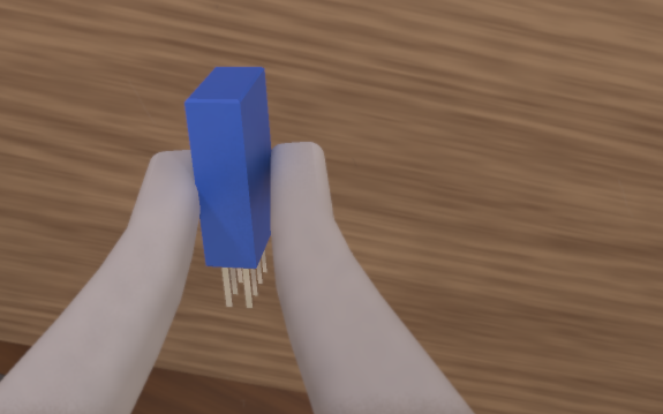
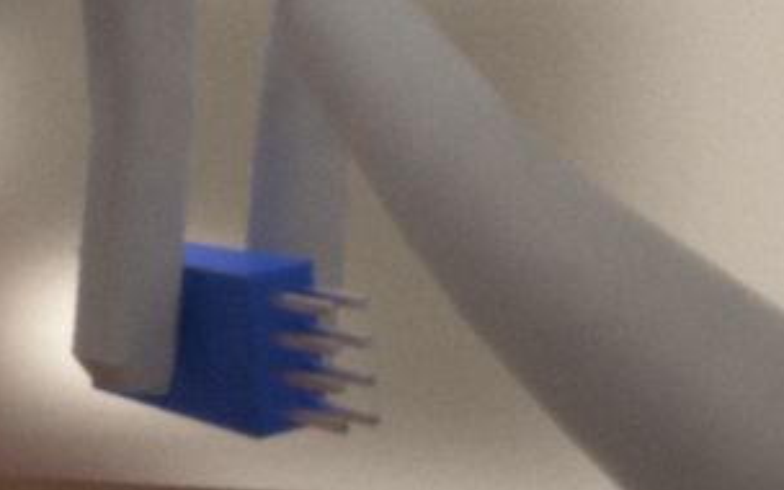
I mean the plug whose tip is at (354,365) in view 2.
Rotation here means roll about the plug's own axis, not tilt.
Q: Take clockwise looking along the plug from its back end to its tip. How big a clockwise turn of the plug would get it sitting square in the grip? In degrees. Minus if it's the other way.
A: -13
